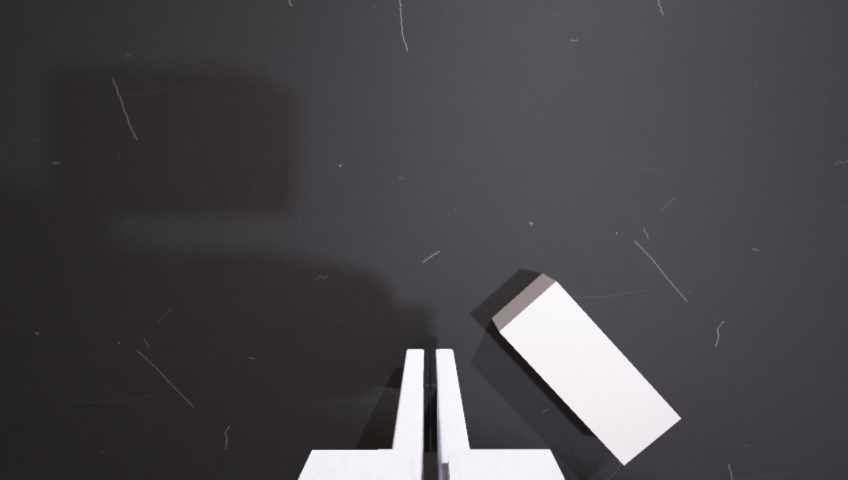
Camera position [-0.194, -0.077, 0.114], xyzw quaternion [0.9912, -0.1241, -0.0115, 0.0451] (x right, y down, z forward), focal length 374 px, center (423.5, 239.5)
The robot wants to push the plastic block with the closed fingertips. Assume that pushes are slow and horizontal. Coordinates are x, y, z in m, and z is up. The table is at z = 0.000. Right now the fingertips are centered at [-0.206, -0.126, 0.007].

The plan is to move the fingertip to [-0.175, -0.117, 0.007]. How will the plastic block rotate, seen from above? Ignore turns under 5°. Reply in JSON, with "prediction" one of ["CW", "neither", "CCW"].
{"prediction": "CW"}

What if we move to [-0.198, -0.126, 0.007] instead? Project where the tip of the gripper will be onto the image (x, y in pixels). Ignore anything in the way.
[454, 369]

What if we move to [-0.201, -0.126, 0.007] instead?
[445, 371]
